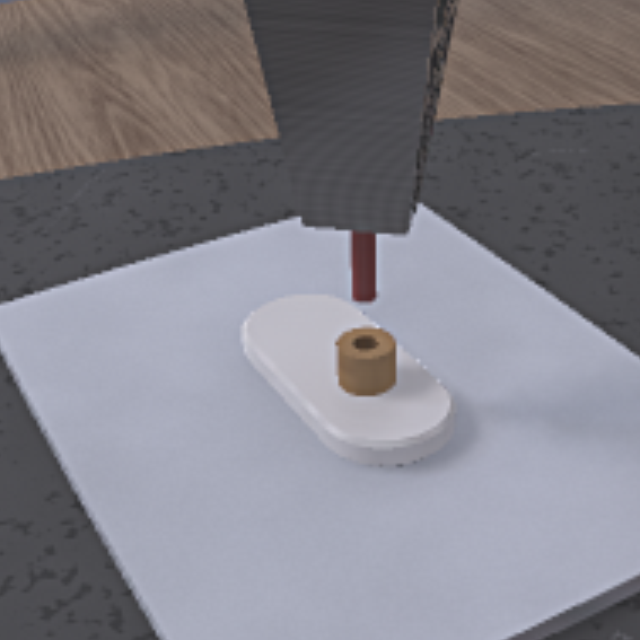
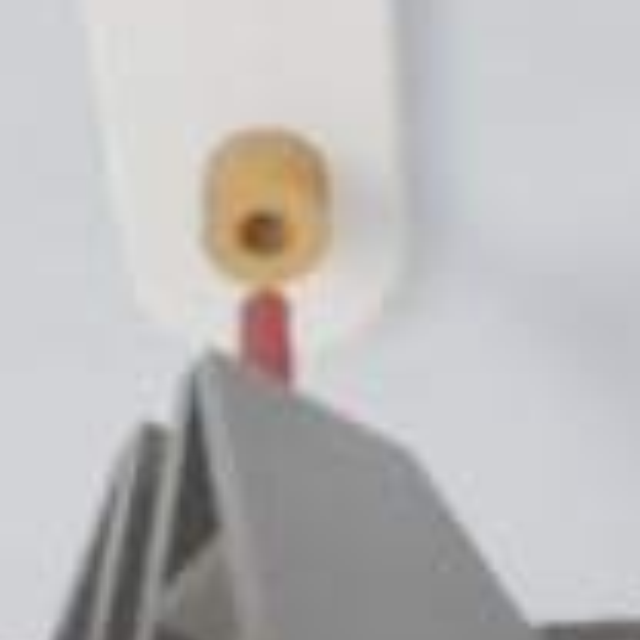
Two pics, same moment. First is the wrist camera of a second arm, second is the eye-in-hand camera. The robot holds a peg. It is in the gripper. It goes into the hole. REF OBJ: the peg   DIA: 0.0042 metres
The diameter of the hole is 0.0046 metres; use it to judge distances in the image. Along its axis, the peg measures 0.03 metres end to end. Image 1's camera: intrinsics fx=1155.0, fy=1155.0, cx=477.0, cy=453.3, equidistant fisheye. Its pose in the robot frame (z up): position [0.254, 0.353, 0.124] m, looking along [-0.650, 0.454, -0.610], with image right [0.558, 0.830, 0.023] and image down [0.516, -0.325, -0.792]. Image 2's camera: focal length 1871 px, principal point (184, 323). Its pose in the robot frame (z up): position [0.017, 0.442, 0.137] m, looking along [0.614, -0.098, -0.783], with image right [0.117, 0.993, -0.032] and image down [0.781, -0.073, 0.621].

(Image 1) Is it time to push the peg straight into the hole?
Yes. It's lined up and straight, so slide it straight in.
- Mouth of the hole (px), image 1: (365, 342)
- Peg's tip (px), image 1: (364, 298)
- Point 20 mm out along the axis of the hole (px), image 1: (362, 240)
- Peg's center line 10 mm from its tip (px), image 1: (363, 246)
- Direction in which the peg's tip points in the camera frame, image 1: [-0.03, 0.79, 0.61]
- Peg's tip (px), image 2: (265, 308)
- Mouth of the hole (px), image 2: (265, 236)
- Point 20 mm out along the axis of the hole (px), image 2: (265, 403)
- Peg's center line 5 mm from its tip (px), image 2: (265, 351)
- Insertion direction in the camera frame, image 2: [0.03, -0.62, 0.78]
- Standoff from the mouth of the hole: 9.0 mm
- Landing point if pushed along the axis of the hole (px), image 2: (265, 238)
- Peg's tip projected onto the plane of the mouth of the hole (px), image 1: (366, 343)
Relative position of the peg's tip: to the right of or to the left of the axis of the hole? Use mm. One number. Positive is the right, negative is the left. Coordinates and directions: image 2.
0.0
